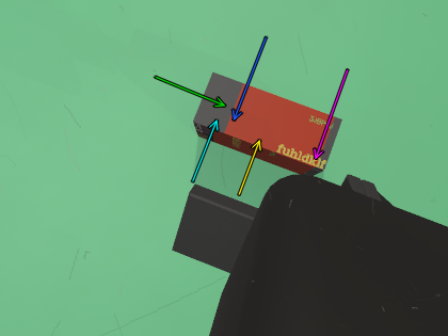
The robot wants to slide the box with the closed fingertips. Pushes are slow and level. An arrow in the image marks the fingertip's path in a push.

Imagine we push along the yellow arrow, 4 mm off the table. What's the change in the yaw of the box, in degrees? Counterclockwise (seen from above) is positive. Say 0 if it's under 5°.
0
